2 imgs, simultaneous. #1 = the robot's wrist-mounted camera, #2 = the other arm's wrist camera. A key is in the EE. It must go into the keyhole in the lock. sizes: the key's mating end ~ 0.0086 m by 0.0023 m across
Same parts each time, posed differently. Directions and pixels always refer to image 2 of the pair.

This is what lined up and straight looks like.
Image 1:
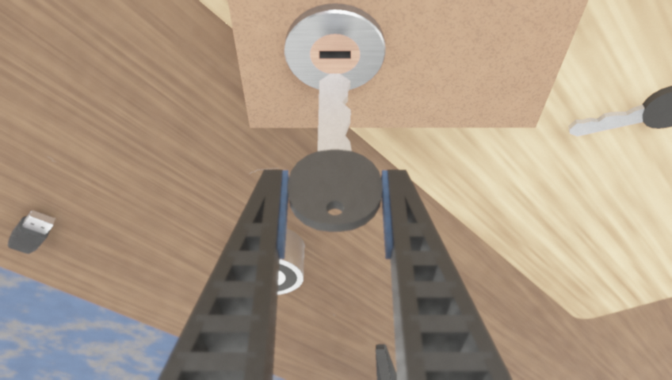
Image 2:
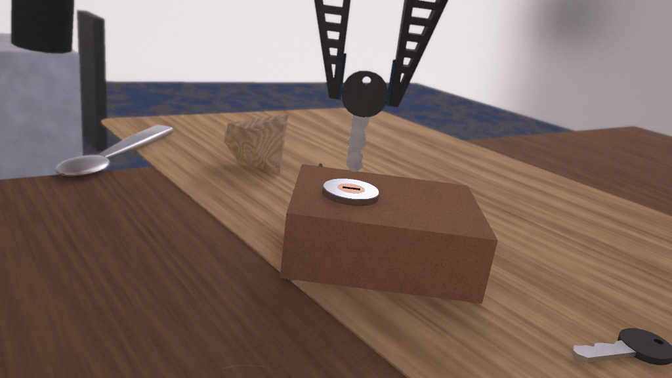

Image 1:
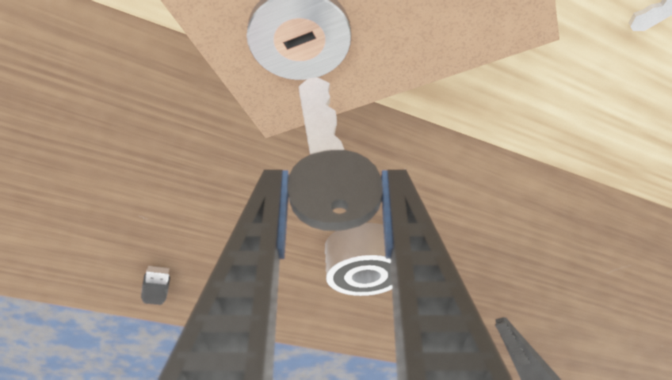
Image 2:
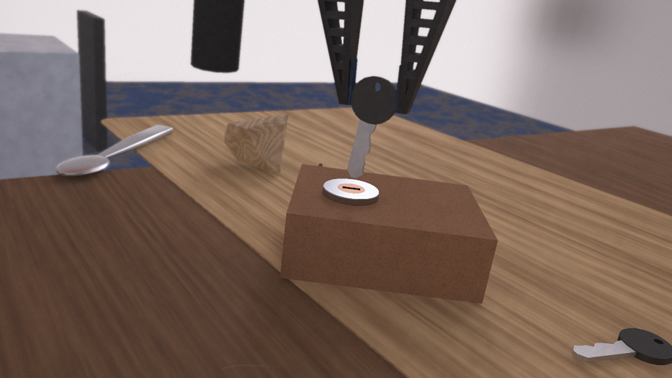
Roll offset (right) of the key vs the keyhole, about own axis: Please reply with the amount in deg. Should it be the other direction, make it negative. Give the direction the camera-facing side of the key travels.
-23
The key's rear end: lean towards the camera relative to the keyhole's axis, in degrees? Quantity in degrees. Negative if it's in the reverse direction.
+1
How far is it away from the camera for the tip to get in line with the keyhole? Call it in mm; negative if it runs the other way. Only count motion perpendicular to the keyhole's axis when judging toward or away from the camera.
+8.0
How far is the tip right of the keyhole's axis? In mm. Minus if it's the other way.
+0.6
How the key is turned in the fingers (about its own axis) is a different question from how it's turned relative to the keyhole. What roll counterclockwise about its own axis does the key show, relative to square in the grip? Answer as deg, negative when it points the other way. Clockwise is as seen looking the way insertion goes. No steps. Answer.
0
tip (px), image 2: (354, 176)
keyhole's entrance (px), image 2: (351, 188)
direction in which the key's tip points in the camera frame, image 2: [-0.23, 0.90, 0.36]
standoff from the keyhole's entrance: 9.1 mm
